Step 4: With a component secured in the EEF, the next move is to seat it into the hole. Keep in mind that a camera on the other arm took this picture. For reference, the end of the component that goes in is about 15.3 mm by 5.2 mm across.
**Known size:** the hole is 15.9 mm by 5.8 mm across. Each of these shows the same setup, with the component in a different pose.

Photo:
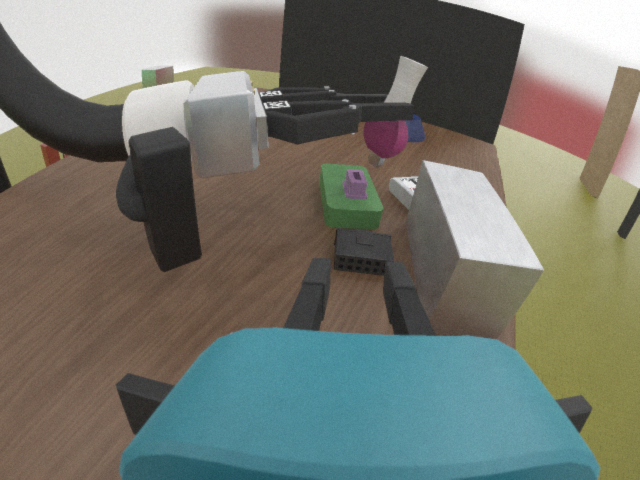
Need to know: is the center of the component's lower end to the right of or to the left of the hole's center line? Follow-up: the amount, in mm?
right, 11.5 mm

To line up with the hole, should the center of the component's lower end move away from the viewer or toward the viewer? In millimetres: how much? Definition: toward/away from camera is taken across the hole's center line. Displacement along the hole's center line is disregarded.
toward, 3.8 mm

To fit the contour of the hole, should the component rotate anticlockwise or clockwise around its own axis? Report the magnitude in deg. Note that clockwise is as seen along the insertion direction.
clockwise, 33 degrees
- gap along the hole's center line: 11.3 mm

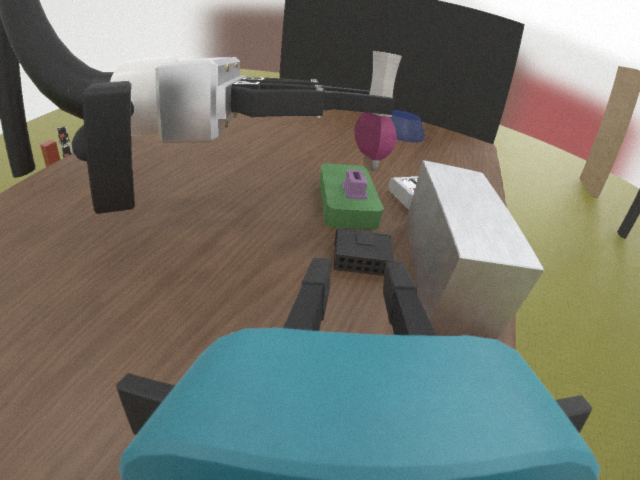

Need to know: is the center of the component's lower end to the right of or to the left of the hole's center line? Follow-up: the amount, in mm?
right, 8.6 mm

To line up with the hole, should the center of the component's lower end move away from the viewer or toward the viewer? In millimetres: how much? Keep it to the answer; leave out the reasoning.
away, 10.3 mm

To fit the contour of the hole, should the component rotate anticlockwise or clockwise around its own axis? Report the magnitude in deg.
clockwise, 21 degrees
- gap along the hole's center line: 12.5 mm

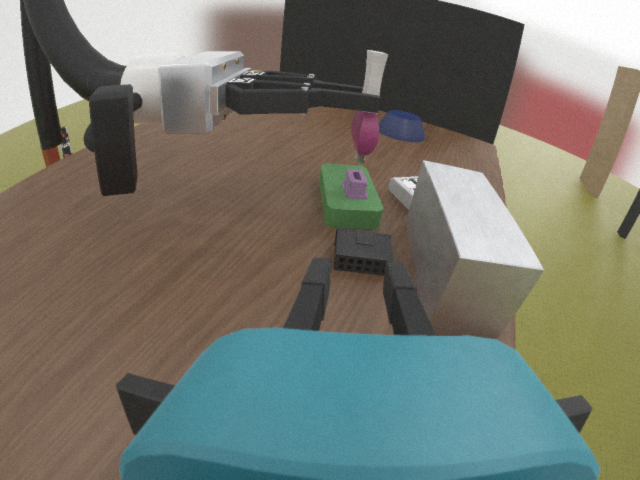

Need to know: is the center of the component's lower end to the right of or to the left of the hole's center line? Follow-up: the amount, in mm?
left, 0.2 mm

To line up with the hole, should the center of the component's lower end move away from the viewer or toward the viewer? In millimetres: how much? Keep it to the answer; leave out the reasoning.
toward, 0.1 mm

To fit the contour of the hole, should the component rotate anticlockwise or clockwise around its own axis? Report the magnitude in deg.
0 degrees
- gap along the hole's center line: 11.7 mm
